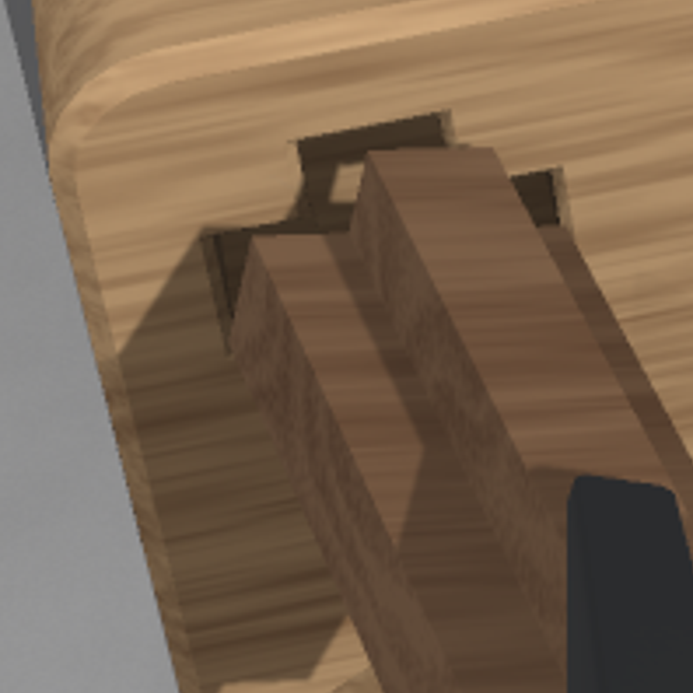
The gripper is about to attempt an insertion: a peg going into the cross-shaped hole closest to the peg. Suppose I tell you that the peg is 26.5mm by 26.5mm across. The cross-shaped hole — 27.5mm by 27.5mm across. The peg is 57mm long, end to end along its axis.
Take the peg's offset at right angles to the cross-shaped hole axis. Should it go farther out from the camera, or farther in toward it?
Farther out from the camera, 1.8 mm.
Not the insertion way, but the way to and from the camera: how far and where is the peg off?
1.8 mm too close to the camera
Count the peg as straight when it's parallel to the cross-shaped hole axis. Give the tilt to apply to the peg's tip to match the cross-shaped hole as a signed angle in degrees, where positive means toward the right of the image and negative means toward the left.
+10.5°
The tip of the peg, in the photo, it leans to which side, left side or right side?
left
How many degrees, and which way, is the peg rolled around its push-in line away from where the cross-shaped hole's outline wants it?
20.2° clockwise.
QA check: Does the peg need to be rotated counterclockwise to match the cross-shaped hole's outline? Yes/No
Yes
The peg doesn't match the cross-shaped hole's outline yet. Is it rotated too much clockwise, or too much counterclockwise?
It's rotated too much clockwise.
